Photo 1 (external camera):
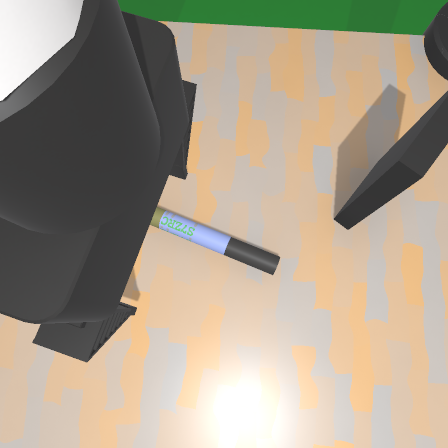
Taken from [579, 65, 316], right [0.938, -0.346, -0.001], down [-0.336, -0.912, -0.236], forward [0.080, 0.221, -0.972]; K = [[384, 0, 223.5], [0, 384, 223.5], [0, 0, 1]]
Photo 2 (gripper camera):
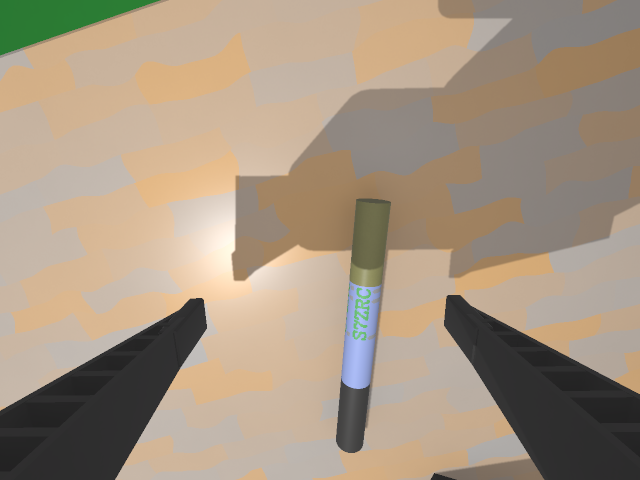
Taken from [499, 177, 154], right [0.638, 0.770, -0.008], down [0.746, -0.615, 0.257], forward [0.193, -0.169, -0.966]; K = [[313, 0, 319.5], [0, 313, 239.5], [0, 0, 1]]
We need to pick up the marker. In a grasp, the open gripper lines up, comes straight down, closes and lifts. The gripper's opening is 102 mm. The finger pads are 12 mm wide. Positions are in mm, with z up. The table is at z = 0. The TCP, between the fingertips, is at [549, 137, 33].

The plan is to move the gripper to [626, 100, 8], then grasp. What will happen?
It's held firmly, and lifts cleanly.
